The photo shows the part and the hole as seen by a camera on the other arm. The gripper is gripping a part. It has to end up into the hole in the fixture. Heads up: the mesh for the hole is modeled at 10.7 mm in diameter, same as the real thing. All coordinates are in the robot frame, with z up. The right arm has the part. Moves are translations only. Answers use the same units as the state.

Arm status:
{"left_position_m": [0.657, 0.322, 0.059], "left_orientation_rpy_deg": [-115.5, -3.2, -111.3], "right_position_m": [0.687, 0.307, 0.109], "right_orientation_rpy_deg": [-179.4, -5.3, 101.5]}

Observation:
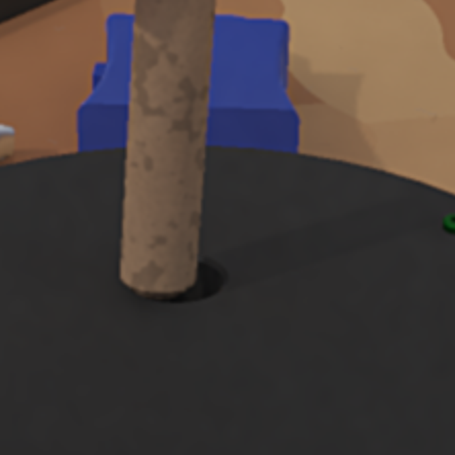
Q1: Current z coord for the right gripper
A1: 0.109

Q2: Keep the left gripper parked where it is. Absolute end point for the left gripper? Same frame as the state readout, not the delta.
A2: [0.657, 0.322, 0.059]

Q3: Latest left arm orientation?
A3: [-115.5, -3.2, -111.3]
